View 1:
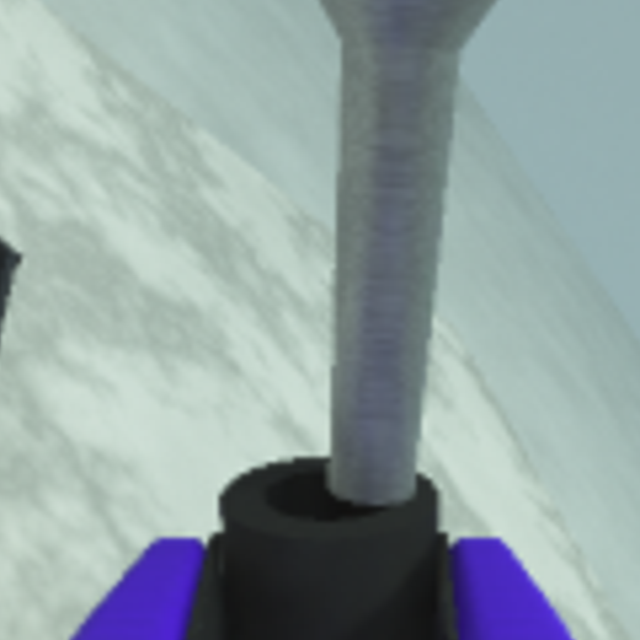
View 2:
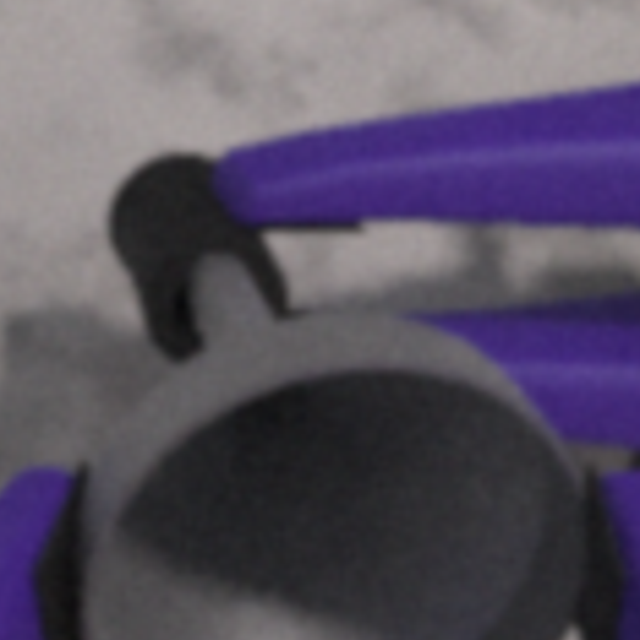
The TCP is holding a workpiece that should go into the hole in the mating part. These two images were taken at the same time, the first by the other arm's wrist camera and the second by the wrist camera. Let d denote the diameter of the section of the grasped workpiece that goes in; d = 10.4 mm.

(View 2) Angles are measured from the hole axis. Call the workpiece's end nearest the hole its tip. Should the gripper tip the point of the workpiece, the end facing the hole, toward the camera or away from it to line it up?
Toward the camera
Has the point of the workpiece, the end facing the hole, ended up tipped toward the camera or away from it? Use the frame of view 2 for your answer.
Away from it
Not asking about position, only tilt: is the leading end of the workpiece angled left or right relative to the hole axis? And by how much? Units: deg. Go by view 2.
0 degrees
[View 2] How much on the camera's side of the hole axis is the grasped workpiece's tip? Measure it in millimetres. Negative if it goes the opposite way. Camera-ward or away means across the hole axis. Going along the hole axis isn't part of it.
3.8
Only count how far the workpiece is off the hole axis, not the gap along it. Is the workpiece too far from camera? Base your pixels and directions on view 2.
No
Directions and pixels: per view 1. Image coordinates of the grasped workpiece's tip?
(371, 488)
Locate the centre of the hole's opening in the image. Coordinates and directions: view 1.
(329, 494)
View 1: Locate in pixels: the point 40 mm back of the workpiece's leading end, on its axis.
(401, 48)
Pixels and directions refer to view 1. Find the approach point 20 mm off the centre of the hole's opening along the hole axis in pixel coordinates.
(326, 287)
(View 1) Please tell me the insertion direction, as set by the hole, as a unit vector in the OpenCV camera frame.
[0.00, 0.93, 0.36]
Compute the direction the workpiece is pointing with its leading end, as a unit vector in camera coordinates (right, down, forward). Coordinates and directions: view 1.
[-0.07, 0.94, 0.33]
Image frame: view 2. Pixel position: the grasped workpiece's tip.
(217, 282)
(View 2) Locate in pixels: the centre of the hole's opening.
(217, 307)
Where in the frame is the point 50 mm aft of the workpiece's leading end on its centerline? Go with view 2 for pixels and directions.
(288, 448)
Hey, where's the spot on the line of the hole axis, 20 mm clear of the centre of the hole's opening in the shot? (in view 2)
(245, 374)
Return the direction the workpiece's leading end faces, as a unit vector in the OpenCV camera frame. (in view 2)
[-0.27, -0.44, 0.86]
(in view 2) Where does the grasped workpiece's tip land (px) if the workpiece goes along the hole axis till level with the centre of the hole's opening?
(217, 281)
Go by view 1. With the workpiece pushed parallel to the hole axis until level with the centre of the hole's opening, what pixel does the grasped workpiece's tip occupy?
(371, 492)
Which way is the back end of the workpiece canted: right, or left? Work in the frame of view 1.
It's canted right.
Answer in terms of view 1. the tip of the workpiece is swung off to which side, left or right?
left
